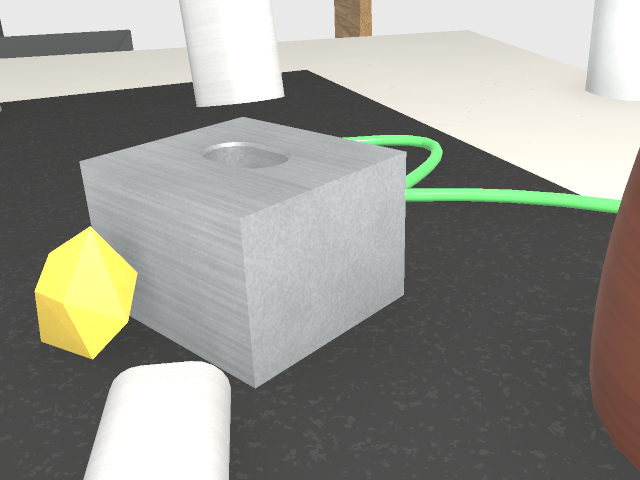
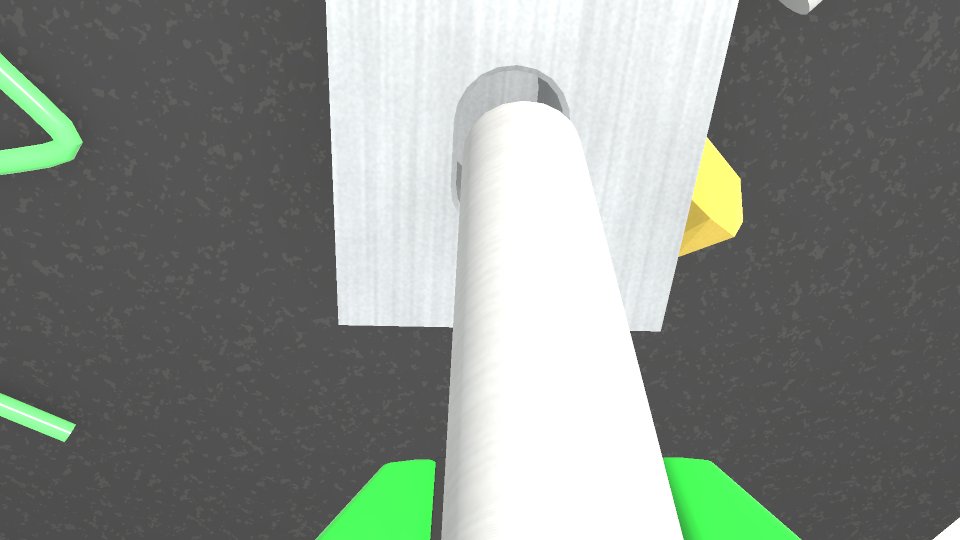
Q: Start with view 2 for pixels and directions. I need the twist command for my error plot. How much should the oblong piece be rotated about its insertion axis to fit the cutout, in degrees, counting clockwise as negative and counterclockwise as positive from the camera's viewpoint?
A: -5°

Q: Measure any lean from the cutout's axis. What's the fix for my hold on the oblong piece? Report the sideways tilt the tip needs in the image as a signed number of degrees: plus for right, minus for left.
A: -7°

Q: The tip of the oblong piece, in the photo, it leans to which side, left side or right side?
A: right

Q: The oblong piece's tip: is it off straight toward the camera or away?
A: Toward, by 8°.

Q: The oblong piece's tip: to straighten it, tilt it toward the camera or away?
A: Away, by 8°.
